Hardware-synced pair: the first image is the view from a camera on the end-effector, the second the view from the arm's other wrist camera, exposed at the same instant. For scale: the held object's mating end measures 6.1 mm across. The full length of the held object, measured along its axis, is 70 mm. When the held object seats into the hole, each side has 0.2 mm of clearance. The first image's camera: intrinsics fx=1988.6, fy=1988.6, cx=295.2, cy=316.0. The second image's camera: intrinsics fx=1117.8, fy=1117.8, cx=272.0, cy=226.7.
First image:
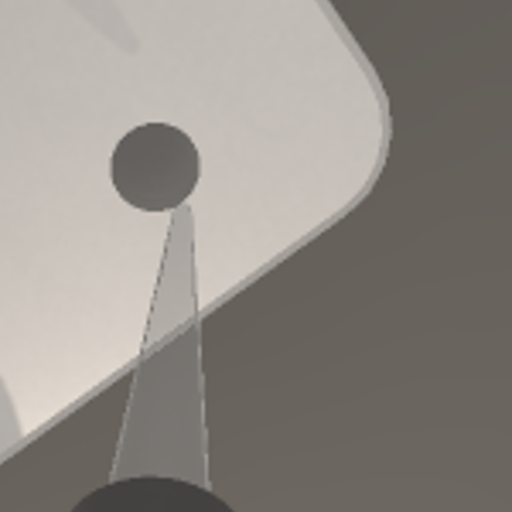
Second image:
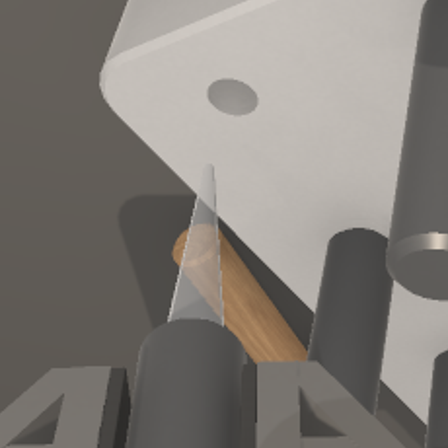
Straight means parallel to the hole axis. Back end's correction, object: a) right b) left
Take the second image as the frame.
b
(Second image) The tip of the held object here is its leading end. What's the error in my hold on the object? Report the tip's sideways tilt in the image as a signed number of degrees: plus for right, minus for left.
-6°
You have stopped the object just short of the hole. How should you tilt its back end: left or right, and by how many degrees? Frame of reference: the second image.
Left, 6°
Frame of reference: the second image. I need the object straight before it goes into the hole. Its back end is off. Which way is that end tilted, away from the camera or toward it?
Toward the camera.
